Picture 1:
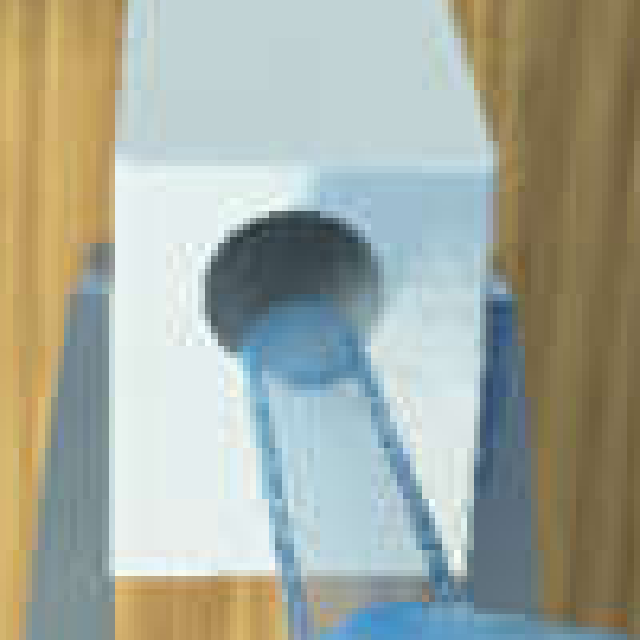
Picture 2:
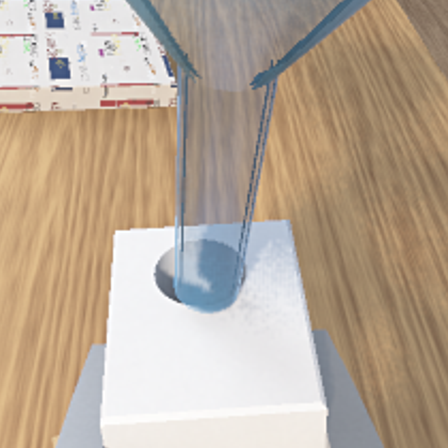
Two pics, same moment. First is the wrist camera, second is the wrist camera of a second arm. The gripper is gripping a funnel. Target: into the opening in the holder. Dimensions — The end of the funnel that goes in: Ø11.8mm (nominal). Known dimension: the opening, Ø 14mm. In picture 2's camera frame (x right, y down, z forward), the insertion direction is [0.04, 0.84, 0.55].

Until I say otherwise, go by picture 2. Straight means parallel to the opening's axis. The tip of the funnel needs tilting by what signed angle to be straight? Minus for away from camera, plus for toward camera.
+5°

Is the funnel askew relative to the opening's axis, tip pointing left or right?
Left

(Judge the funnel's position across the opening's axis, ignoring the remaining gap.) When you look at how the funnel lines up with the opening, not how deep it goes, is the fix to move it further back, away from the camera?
Yes

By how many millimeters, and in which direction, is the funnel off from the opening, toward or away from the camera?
4.5 mm toward the camera
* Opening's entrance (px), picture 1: (293, 293)
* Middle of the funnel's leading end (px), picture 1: (302, 353)
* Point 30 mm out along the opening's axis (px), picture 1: (310, 487)
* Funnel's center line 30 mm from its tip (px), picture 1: (367, 586)
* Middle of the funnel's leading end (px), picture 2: (206, 287)
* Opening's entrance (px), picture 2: (200, 271)
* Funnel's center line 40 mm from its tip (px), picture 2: (229, 58)
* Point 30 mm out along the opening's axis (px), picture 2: (189, 103)
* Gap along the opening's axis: 1.1 mm
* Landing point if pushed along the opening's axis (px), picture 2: (207, 292)
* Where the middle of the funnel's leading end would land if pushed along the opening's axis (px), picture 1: (301, 347)
